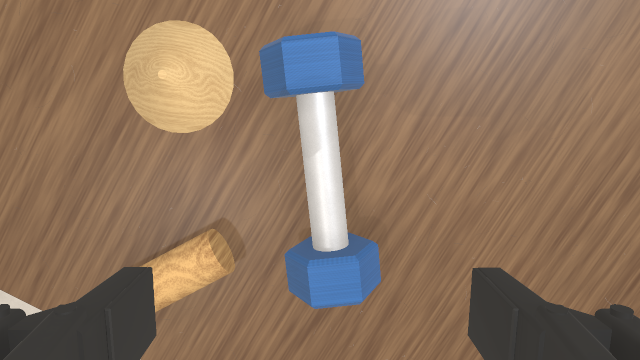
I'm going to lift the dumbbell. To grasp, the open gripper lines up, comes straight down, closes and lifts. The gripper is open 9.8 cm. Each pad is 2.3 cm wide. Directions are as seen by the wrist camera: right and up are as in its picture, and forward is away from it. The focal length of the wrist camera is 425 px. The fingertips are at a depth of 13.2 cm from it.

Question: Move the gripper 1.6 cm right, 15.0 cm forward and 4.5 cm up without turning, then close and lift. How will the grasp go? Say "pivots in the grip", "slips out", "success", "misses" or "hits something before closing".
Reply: success
